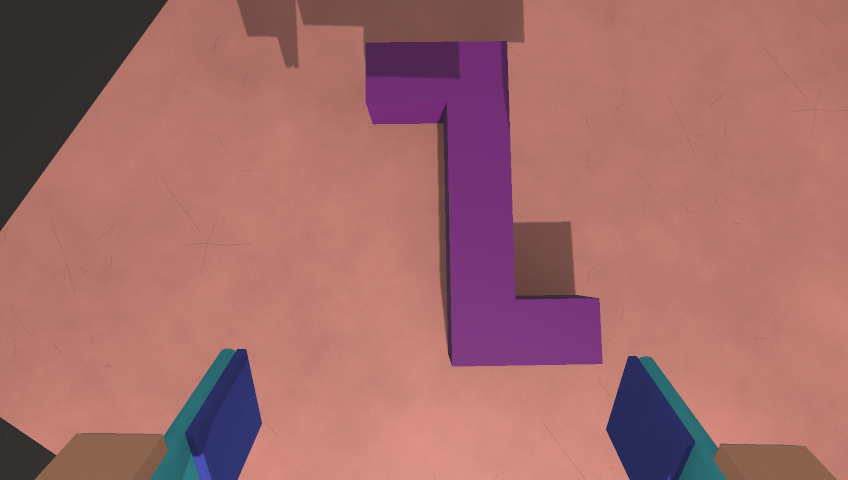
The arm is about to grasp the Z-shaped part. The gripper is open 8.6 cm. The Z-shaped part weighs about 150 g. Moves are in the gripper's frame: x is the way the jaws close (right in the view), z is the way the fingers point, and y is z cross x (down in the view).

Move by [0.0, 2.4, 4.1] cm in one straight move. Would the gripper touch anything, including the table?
No.
